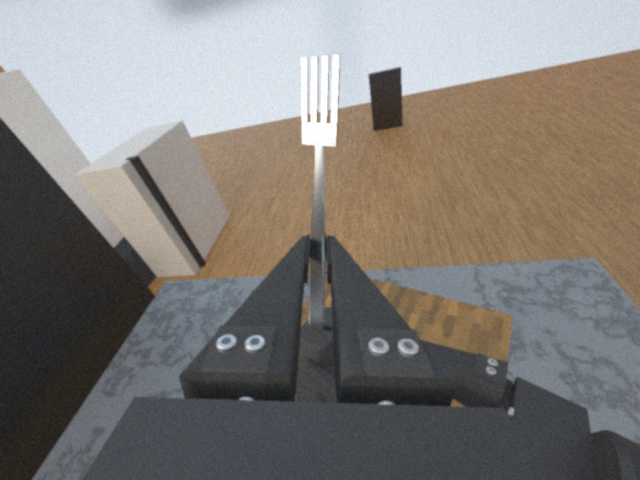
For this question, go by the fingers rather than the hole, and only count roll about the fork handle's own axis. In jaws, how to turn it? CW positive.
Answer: -27°
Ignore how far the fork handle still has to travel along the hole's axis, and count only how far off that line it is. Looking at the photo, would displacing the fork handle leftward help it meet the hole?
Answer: No
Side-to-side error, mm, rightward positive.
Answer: -5 mm
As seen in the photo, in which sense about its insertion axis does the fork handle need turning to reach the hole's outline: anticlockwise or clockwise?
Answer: clockwise
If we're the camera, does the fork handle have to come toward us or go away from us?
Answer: away from us
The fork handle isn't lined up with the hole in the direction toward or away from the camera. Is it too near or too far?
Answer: Too near
